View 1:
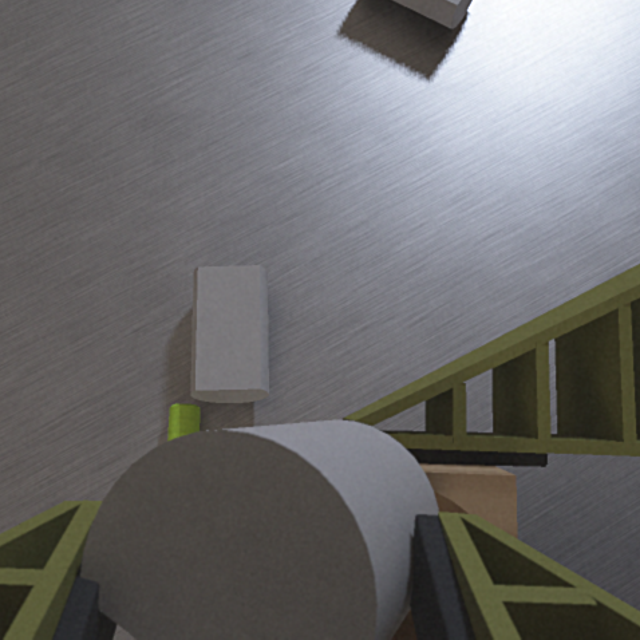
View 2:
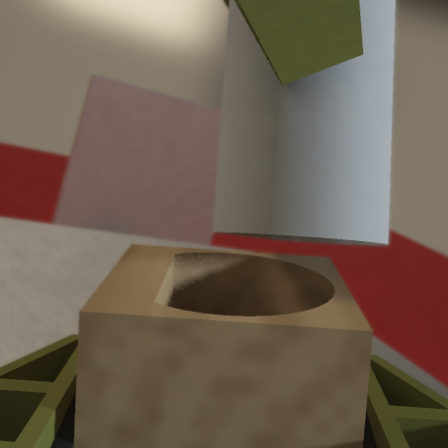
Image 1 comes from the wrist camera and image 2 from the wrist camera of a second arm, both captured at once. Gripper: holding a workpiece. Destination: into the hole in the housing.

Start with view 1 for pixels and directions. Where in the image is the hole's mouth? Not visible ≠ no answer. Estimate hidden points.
(399, 592)

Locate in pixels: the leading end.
(338, 522)

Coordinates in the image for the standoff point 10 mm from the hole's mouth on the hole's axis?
(406, 613)

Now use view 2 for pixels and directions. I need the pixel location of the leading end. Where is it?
(294, 239)

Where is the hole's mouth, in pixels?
(228, 278)

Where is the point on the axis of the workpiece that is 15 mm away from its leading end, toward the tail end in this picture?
(300, 126)

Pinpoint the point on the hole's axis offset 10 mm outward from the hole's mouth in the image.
(233, 195)

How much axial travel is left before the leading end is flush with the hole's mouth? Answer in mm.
3.7 mm

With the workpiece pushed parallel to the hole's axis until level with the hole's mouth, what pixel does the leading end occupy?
(292, 266)

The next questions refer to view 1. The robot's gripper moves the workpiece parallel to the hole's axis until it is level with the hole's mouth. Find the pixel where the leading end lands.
(338, 517)

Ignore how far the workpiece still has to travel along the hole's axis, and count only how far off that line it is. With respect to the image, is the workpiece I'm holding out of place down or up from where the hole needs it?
up

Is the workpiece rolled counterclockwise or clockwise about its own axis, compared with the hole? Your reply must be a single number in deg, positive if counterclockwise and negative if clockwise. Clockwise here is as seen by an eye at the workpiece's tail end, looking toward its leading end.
-29

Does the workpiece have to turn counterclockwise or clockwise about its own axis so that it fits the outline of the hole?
counterclockwise

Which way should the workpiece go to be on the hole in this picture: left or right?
right

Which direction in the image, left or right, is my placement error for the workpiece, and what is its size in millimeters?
Left, 7.2 mm

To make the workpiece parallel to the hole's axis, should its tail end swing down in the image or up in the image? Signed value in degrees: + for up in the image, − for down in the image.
-1

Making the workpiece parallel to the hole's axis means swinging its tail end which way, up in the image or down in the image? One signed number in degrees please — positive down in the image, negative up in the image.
1

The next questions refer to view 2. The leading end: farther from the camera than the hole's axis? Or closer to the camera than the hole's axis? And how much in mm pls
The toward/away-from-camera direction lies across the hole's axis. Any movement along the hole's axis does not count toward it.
7.9 mm farther

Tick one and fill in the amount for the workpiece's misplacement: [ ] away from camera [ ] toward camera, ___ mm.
Away from camera, 7.9 mm
